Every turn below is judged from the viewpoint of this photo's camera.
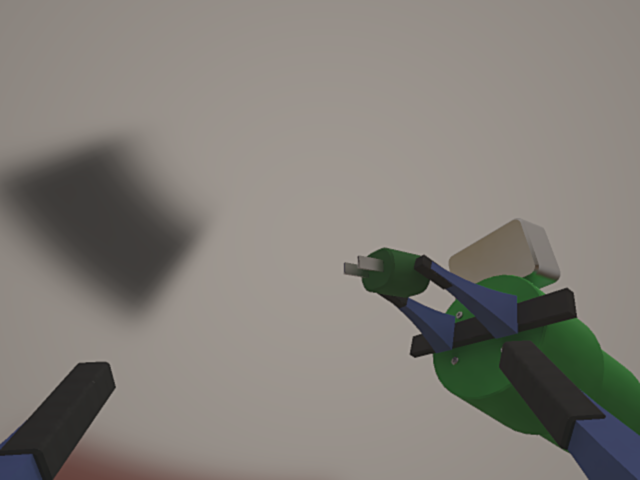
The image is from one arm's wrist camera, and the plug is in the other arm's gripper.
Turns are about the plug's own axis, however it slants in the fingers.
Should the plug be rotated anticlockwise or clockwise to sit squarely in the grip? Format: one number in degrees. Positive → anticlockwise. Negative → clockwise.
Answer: 7
